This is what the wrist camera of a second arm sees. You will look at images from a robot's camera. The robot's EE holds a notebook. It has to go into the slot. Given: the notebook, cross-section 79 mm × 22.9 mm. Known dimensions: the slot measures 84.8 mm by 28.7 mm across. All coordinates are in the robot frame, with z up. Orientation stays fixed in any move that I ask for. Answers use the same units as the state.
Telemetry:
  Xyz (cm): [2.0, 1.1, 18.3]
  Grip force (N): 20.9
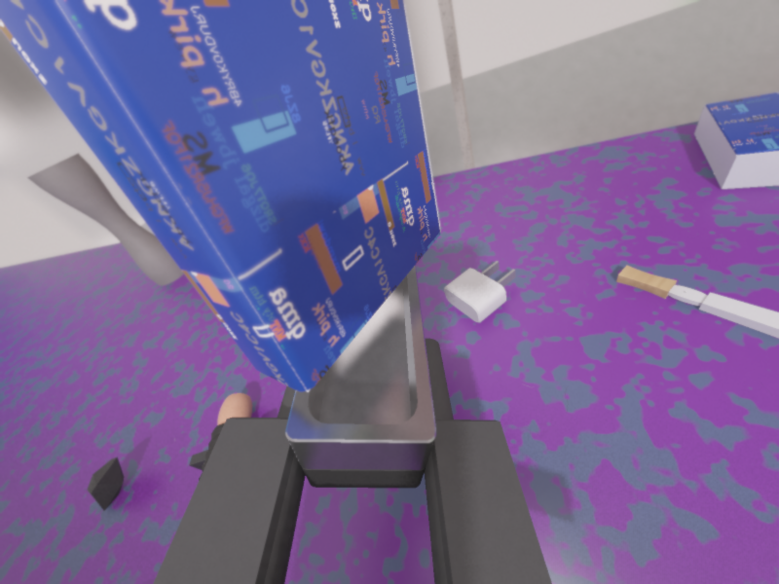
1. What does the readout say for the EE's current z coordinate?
18.3 cm
